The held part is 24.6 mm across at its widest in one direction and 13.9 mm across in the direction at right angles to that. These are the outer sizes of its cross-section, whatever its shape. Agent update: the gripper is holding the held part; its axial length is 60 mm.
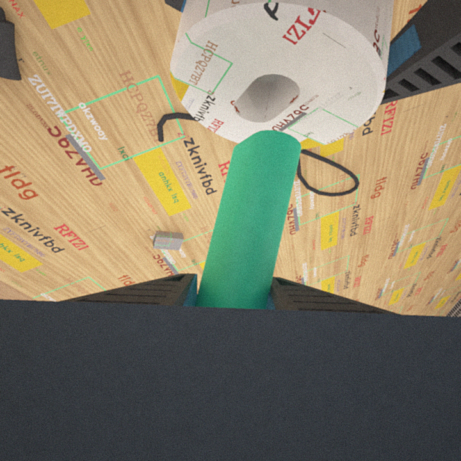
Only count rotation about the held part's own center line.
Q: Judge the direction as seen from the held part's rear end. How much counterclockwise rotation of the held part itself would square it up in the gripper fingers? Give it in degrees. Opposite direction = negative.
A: 24.7
